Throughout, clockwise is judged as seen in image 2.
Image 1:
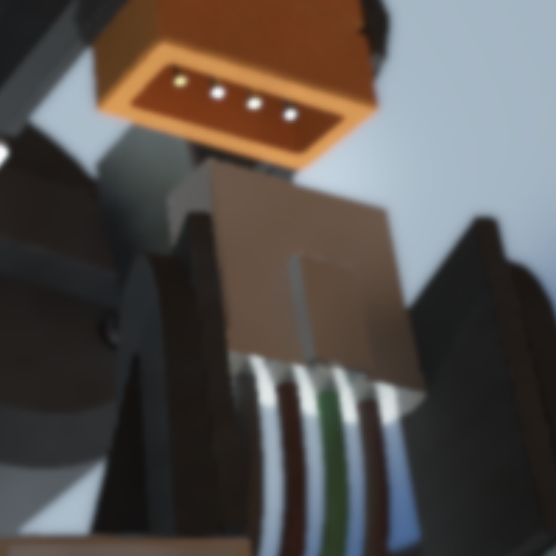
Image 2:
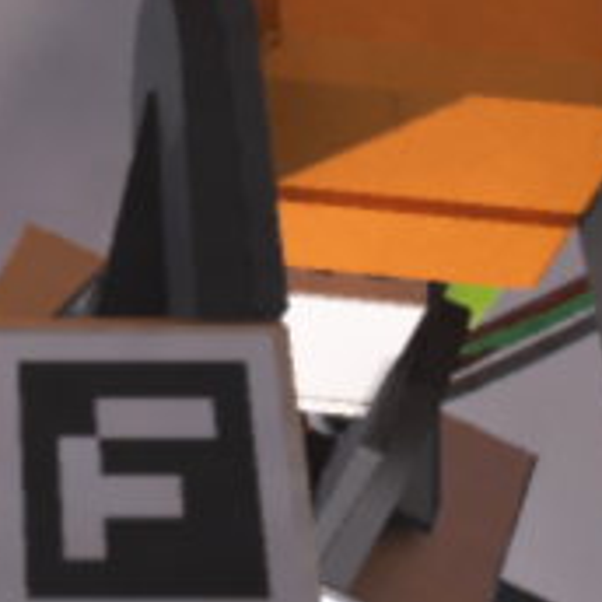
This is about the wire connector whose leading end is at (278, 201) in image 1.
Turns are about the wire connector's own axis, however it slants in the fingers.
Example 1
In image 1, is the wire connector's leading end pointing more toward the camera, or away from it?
Away

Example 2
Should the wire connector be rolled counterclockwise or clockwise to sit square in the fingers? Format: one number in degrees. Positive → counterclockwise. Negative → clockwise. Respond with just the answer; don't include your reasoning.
-22

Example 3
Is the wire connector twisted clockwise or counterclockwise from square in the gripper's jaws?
Counterclockwise
